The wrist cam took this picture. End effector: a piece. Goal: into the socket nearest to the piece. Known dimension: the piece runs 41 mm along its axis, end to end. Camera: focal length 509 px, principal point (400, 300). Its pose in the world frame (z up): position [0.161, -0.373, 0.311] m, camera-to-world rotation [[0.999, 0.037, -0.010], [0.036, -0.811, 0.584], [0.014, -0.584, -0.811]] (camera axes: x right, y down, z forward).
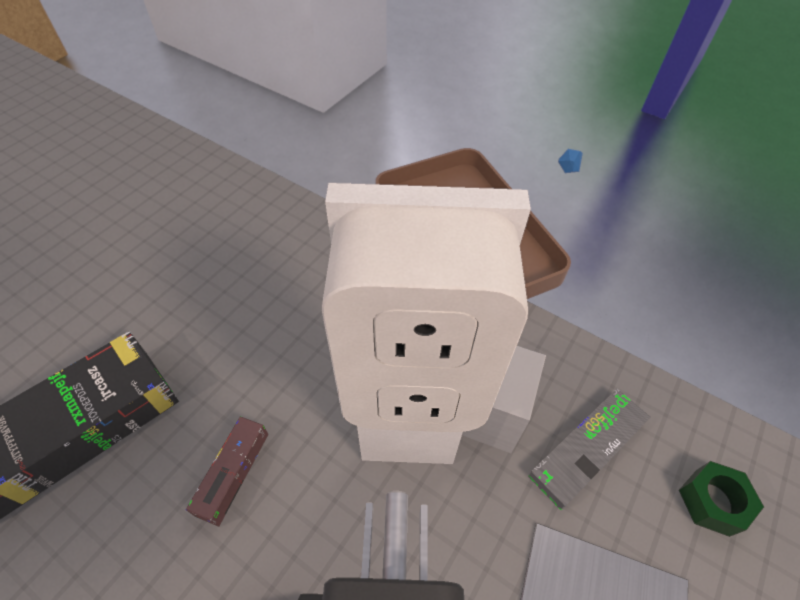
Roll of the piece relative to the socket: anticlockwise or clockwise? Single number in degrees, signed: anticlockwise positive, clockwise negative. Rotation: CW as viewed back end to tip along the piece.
0
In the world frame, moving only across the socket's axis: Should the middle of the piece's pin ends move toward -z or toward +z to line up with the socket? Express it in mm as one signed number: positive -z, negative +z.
-2.2
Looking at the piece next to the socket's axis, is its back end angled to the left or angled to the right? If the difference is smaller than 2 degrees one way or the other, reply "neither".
neither
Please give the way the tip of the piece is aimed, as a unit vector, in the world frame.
[0.00, 1.00, 0.00]
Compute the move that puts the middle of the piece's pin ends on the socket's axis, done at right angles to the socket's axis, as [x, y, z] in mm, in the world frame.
[5.7, 0.0, 2.2]
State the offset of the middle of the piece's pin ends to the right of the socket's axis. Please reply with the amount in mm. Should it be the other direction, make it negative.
-5.7
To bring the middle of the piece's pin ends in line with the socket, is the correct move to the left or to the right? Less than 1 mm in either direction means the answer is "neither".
Right
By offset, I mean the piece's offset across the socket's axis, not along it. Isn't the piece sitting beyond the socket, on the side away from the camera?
Yes
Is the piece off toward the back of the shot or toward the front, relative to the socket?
Toward the back
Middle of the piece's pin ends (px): (396, 500)
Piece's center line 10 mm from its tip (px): (395, 547)
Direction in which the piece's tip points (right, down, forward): [0.03, -0.81, 0.59]
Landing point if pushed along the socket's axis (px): (402, 344)
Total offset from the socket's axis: 6.1 mm
